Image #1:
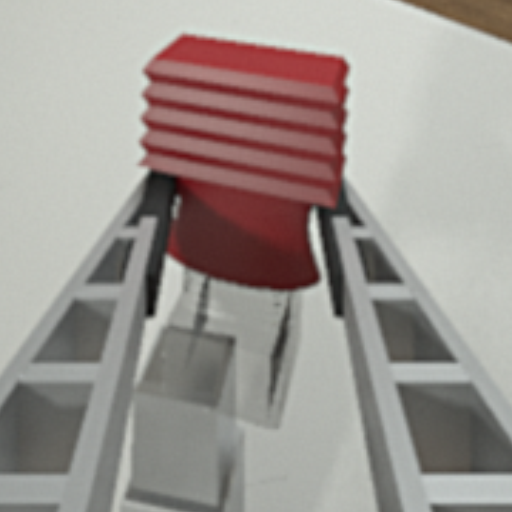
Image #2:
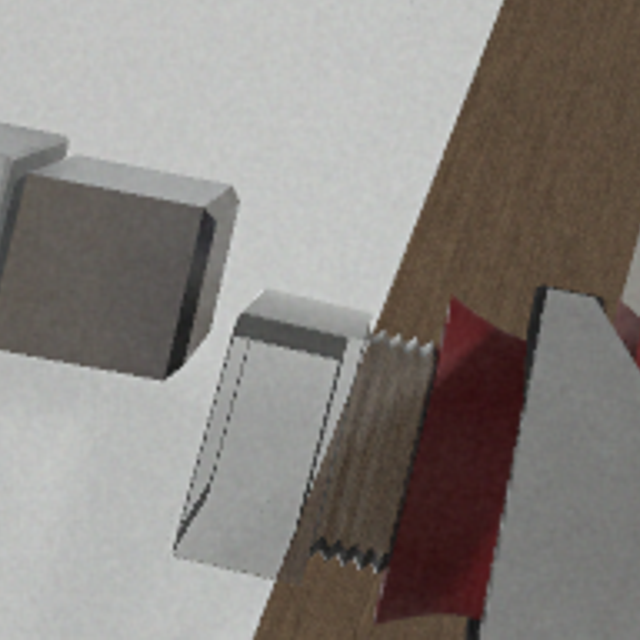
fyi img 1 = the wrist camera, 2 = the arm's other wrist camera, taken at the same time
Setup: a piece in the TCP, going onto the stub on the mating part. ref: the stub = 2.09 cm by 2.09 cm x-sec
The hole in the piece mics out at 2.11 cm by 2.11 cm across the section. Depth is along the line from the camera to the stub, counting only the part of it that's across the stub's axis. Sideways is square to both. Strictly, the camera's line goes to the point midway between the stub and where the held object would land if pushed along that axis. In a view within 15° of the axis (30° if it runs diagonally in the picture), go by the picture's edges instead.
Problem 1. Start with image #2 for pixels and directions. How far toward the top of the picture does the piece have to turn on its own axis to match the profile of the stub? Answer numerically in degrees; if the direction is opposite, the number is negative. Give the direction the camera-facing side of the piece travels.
-5

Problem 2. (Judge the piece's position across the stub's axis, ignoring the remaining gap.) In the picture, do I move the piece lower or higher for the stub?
Move it higher in the picture.

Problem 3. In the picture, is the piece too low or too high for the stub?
It's too low in the picture.

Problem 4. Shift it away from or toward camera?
Away

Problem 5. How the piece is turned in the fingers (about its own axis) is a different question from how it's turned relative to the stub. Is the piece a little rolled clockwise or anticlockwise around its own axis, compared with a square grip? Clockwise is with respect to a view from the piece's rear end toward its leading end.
Clockwise

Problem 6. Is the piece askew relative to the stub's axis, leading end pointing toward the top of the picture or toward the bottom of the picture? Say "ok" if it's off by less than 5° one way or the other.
ok

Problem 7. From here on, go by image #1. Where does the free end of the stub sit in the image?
[187, 356]

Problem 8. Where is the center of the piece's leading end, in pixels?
[235, 364]

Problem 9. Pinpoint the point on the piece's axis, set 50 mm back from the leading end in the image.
[245, 148]

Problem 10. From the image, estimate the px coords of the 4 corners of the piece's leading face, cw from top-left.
[200, 308], [302, 336], [278, 433], [159, 396]

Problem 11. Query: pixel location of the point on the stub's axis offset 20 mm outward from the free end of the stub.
[187, 273]

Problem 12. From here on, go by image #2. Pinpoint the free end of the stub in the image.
[213, 279]

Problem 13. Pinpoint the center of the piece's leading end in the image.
[222, 410]

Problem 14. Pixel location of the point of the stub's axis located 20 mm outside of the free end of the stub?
[365, 308]

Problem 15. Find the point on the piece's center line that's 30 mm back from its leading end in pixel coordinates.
[457, 465]

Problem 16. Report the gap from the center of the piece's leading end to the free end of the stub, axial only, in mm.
5 mm

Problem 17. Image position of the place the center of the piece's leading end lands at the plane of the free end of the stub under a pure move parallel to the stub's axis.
[178, 402]

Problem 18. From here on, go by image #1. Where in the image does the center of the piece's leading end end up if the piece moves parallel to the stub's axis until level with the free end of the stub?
[235, 388]
